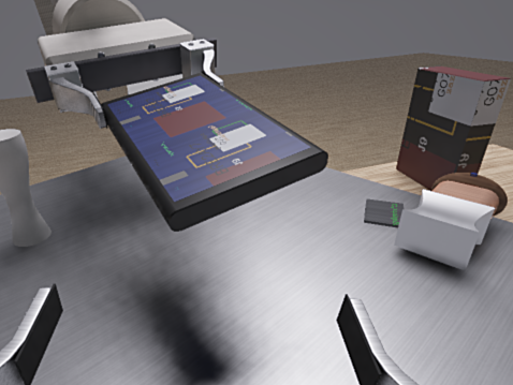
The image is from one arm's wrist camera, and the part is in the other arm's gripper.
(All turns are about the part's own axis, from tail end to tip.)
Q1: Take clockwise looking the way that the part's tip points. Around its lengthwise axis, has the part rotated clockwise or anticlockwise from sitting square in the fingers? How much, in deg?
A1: Clockwise, 5°
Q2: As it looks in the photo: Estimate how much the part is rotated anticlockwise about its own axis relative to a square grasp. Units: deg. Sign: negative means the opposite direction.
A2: +5
